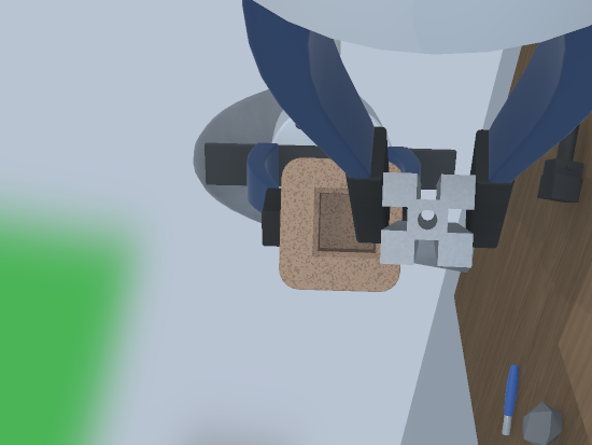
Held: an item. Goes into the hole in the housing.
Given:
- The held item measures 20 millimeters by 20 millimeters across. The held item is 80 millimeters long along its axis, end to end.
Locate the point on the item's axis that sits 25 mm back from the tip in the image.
(427, 215)

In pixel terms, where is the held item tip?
(427, 213)

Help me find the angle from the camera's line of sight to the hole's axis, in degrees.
2

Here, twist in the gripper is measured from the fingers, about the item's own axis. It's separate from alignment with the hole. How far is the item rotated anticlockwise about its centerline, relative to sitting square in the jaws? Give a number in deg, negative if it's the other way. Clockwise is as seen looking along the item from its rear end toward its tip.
0

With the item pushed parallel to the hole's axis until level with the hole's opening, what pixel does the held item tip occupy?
(421, 213)

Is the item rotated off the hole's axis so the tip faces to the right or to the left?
Right

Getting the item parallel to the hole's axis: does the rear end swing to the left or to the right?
Right

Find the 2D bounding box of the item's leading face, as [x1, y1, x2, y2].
[396, 183, 458, 244]

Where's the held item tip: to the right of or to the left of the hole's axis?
Right

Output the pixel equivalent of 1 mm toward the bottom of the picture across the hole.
2.8

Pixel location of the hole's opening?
(347, 223)

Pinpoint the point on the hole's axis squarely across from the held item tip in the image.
(348, 224)

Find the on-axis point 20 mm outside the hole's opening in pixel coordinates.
(348, 225)

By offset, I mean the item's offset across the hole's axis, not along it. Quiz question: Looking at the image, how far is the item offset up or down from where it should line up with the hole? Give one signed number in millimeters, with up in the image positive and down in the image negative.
+3.6 mm

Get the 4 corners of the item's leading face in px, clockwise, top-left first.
(399, 183), (458, 185), (456, 244), (396, 242)

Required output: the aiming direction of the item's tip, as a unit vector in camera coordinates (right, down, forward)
[0.08, -0.05, 1.00]
